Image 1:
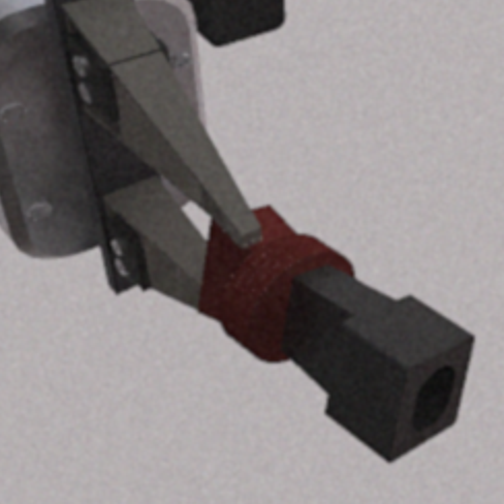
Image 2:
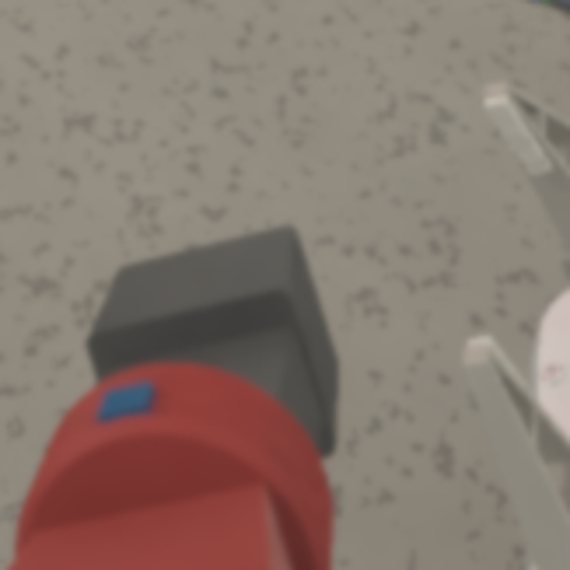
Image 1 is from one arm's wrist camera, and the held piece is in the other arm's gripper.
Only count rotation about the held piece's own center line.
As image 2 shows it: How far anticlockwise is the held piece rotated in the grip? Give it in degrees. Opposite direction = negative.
18

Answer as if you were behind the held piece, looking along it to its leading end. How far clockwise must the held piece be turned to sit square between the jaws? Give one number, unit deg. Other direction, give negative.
18

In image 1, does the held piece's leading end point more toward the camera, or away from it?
Toward

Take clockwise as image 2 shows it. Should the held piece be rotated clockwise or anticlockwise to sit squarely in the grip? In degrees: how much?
Clockwise, 18°
